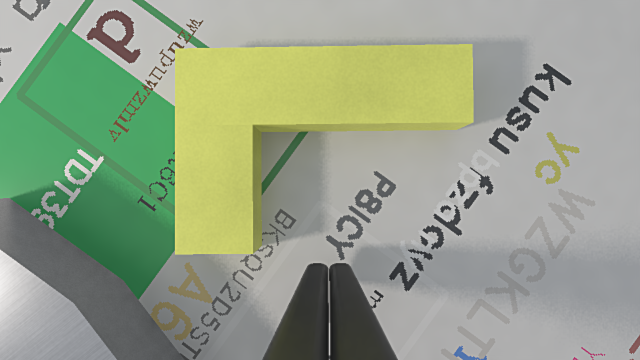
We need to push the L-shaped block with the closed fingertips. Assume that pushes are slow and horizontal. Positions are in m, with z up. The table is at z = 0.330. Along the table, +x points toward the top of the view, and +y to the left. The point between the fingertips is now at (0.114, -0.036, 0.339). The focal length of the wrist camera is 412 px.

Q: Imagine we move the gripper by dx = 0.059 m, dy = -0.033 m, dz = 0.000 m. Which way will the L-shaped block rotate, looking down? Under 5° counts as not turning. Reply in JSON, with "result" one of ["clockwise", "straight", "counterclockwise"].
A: {"result": "counterclockwise"}

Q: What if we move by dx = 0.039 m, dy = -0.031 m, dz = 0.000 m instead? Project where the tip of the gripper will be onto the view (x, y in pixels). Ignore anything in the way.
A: (437, 136)
